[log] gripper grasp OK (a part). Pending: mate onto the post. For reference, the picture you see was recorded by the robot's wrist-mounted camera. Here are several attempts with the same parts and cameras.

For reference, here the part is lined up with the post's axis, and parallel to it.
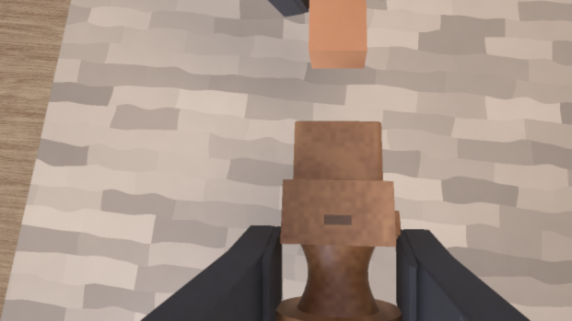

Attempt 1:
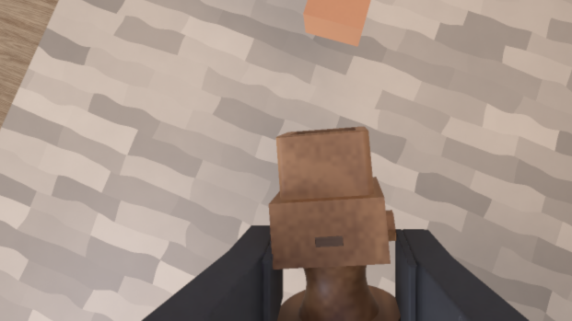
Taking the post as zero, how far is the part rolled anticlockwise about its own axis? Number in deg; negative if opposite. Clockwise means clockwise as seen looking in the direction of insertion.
2.6
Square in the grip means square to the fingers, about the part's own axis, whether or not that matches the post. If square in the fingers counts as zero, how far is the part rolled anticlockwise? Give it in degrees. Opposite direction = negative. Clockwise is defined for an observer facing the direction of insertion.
1.4
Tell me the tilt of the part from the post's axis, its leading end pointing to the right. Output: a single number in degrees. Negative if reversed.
-20.8
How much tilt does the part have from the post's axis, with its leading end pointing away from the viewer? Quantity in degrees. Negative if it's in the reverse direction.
-7.0
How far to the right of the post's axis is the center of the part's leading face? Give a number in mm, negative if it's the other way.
5.8

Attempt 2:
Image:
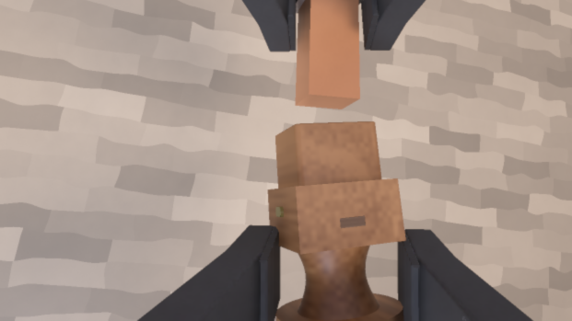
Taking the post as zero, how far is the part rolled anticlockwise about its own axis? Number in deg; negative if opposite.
-1.8
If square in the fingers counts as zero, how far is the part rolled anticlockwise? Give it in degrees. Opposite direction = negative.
-21.7
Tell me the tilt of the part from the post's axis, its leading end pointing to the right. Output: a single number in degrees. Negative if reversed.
-5.7
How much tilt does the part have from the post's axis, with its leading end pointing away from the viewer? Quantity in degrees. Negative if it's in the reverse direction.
-2.2
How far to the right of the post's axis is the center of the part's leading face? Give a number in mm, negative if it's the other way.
-1.1

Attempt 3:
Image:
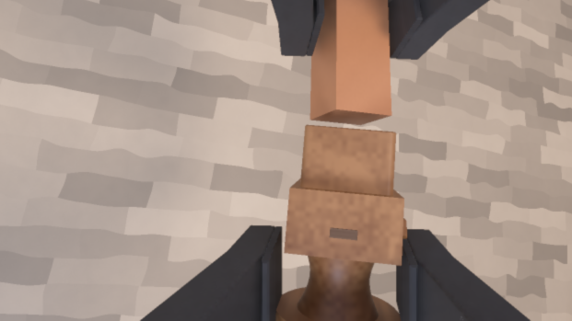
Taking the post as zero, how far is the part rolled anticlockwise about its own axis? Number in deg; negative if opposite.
27.2
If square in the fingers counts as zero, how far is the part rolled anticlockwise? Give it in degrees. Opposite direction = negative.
0.3
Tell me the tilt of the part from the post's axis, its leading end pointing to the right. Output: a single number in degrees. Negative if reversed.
4.3
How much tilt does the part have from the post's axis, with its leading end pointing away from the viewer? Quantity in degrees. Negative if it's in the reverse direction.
-7.9
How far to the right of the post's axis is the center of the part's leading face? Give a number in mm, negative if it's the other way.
0.0

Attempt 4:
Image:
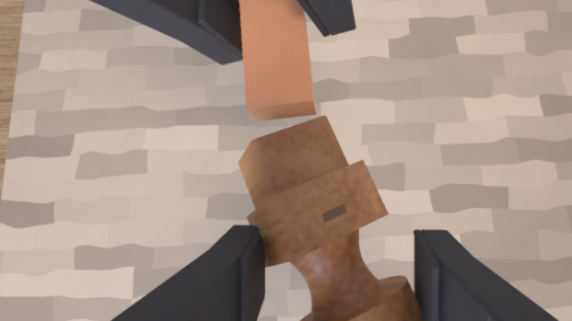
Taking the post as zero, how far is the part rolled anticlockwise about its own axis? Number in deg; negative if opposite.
-23.2
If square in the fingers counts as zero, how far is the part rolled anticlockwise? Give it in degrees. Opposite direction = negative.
-23.1
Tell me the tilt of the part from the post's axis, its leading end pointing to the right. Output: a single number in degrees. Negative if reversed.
-17.3
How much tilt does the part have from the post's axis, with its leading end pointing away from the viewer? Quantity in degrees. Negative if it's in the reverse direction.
2.1
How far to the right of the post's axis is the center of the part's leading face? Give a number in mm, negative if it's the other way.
-1.6

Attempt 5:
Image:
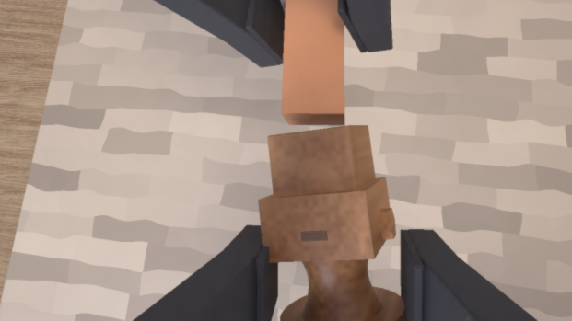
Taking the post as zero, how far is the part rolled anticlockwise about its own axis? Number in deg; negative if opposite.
14.7
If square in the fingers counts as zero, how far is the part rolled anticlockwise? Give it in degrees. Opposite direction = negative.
15.0
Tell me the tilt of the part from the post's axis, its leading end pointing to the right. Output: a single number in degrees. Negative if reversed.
-7.8
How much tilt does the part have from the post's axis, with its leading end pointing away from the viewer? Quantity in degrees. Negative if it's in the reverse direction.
-8.5
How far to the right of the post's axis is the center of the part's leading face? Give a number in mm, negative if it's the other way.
1.6

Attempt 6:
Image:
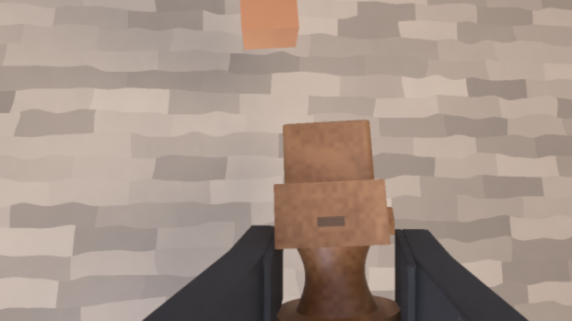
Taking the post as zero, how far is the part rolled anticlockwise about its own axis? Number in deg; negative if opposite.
9.2
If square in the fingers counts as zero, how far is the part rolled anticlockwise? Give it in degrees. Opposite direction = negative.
0.0
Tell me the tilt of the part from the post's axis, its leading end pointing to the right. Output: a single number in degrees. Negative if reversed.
2.6
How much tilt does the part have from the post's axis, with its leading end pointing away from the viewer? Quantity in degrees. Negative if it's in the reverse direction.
0.2
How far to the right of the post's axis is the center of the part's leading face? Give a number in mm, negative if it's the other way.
15.0

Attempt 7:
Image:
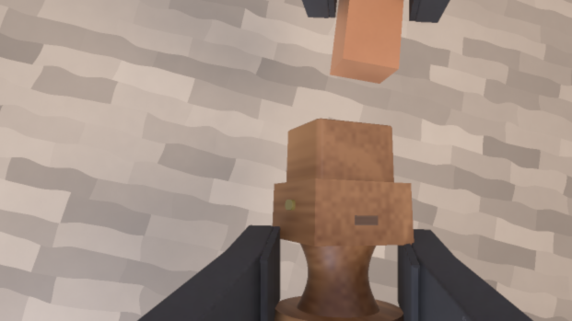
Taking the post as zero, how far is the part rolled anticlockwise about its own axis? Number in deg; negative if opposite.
-13.2
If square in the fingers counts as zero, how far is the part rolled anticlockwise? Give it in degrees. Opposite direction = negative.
-27.1
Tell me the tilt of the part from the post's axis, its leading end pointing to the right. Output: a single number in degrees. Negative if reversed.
-6.3
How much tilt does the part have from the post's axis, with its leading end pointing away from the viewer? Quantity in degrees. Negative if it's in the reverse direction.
-1.0
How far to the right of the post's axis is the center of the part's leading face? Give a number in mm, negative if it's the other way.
-5.6
